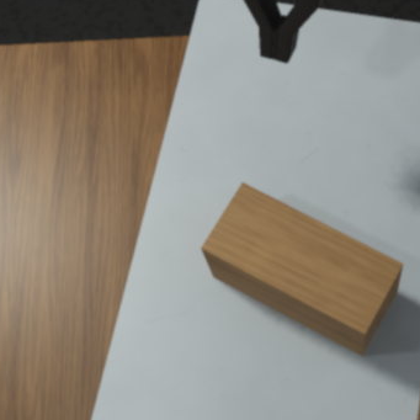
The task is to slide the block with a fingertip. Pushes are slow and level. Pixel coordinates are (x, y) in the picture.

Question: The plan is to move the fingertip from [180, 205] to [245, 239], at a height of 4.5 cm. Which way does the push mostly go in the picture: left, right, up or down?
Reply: right

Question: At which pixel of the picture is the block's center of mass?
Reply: [303, 270]

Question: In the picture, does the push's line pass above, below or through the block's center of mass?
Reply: Through it

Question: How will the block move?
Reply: It slides along with almost no turn.
